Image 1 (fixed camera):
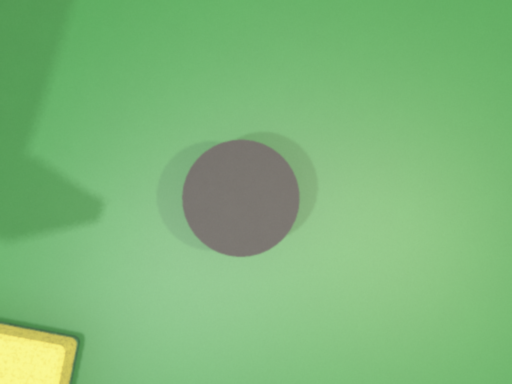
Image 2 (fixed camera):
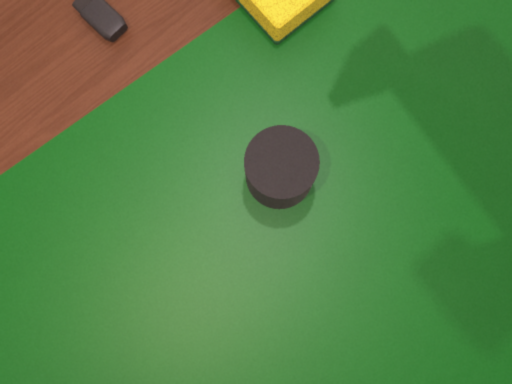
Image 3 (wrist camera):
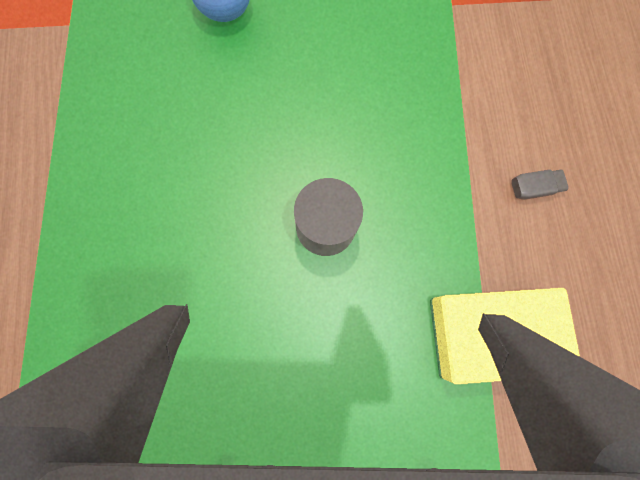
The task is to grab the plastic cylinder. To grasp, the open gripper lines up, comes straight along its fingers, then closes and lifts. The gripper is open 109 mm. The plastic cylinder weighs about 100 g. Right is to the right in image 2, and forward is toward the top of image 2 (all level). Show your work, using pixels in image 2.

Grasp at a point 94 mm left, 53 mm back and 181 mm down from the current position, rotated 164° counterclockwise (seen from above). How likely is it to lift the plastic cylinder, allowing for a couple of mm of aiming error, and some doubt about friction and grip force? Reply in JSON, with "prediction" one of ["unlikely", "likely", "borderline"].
Open fingertips: [227, 120] and [270, 249]
Their height above the table: 9 mm
Way in: clear.
The fingers overlap it by 7 mm from their tips.
They meet a corner or a slope.
That's too steep for friction to hold.
Answer: {"prediction": "unlikely"}
